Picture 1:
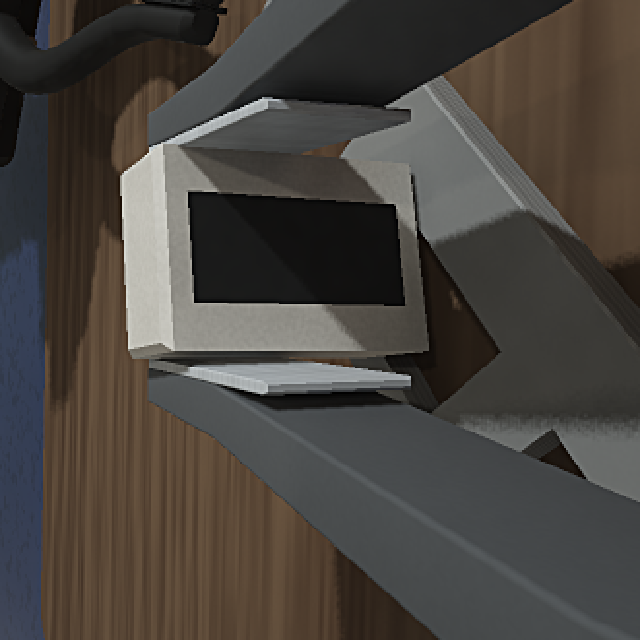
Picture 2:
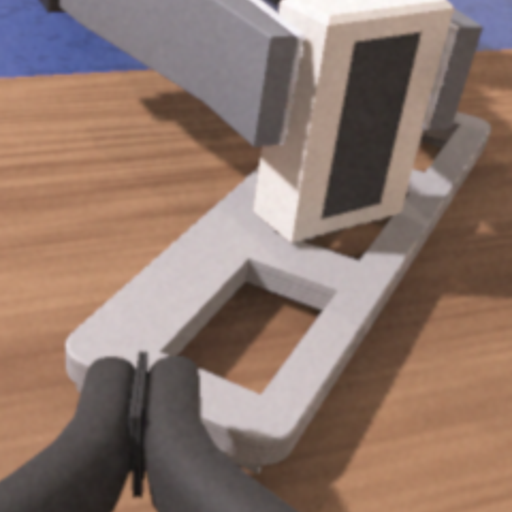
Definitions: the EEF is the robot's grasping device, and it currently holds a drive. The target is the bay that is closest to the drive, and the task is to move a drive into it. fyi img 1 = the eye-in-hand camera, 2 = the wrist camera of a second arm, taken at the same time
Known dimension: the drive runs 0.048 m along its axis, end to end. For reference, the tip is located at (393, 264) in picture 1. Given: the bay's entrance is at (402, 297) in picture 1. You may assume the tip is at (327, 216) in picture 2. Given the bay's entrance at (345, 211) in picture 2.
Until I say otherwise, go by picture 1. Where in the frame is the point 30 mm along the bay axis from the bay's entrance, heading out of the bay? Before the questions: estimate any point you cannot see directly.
(247, 296)
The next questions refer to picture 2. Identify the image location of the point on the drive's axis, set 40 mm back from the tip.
(361, 39)
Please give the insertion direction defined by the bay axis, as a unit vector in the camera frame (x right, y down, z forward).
[-0.07, 0.77, 0.63]
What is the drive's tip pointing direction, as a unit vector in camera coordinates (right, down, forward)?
[-0.05, 0.78, 0.63]
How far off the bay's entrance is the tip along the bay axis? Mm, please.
0.4 mm
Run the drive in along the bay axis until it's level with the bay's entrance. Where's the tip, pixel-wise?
(327, 218)
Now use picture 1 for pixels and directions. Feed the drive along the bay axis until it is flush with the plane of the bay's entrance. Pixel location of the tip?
(395, 264)
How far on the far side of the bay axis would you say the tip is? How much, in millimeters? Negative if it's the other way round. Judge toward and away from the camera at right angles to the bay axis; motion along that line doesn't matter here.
1.9
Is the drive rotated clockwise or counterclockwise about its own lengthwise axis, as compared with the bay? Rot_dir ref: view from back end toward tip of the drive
Clockwise
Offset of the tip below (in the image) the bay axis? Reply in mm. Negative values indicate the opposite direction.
-5.8
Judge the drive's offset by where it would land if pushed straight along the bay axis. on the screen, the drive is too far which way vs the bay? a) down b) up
b
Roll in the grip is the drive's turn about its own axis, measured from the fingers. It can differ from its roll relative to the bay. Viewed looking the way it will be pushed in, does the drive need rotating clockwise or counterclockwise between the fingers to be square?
clockwise
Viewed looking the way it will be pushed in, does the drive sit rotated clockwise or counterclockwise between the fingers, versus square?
counterclockwise
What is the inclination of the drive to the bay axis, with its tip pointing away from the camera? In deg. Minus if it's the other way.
1
